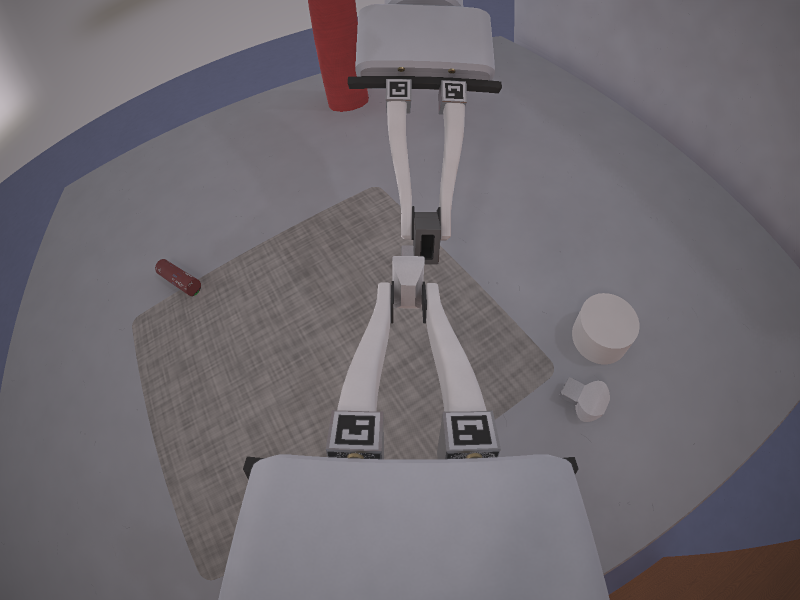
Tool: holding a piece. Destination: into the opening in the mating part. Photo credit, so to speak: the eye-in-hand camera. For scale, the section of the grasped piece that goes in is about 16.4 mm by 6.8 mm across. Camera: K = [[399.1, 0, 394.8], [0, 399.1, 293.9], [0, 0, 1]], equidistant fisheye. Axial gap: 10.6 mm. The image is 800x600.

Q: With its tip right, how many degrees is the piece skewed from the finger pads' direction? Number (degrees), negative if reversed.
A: 0

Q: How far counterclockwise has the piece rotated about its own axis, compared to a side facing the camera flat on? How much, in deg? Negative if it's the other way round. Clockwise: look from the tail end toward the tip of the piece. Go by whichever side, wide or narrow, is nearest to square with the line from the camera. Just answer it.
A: -3

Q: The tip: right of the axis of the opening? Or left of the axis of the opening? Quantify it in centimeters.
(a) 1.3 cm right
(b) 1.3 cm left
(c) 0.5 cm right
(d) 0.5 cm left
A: b

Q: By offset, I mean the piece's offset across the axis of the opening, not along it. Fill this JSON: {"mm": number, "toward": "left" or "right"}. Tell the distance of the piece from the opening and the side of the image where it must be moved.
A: {"mm": 13, "toward": "right"}

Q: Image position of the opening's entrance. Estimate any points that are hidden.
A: [427, 247]

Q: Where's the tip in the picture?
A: [407, 256]

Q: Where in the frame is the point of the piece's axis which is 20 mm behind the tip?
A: [407, 275]

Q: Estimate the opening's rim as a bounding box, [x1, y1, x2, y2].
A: [420, 235, 433, 258]

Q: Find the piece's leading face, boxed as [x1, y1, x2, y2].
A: [401, 245, 412, 267]

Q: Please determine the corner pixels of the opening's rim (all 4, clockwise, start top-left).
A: [422, 235], [433, 235], [432, 258], [420, 258]

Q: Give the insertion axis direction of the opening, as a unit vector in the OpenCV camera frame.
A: [0.01, -0.60, 0.80]

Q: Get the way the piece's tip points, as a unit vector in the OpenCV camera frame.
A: [0.01, -0.60, 0.80]

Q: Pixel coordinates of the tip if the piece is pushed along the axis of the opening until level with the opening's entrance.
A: [406, 247]

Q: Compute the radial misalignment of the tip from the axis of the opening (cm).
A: 1.3
